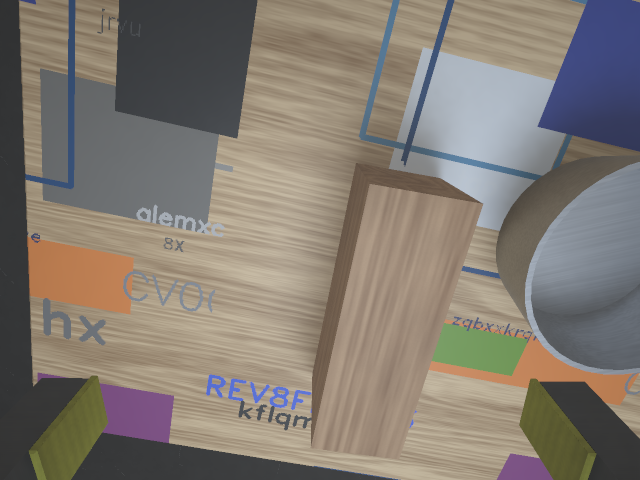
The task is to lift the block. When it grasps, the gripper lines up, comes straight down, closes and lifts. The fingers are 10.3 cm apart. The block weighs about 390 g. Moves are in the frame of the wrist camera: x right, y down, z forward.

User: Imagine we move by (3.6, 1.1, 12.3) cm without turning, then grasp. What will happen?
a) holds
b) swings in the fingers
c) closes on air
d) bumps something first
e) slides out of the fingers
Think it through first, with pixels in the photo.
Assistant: Open fingertips: (291, 328) and (472, 329)
Their height above the table: 6.1 cm
Way in: clear.
The fingers overlap it by 0.8 cm from their tips.
Width at the pads: 5.9 cm
Once gripped, the pads press on it about 10° from head-on.
Weight: about 390 g
Center of mass: (377, 309), 0.3 cm horizontally from the middle of where it's gripped
The pads can hold that.
Answer: a
